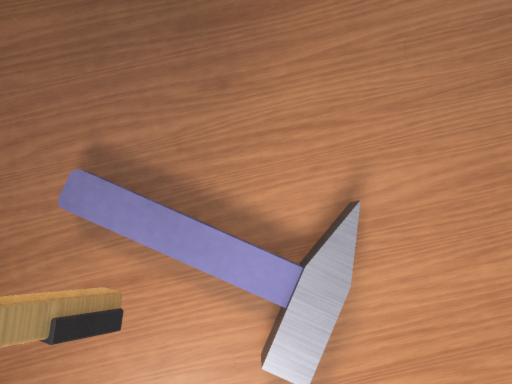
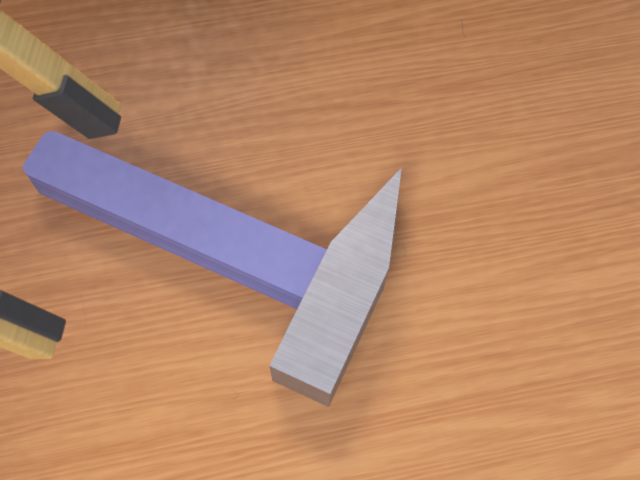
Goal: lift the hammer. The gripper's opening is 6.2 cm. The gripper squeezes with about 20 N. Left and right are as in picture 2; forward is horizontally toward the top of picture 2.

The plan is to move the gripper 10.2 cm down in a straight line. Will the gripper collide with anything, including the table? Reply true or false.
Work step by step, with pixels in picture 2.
Path of the gripper's tip: (78, 224) to (139, 321)
Height above the table: 13.2 cm to 3.0 cm
Nothing is in the way.
Answer: false
